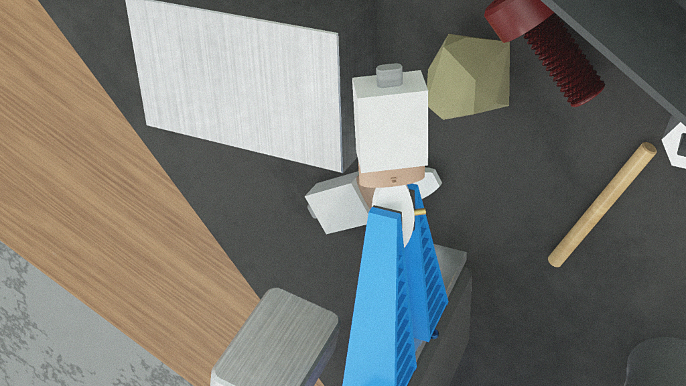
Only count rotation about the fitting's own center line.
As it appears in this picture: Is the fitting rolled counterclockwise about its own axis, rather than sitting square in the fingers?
yes
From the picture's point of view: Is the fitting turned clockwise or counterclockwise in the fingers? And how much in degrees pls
31 deg counterclockwise
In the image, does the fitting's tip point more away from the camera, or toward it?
toward
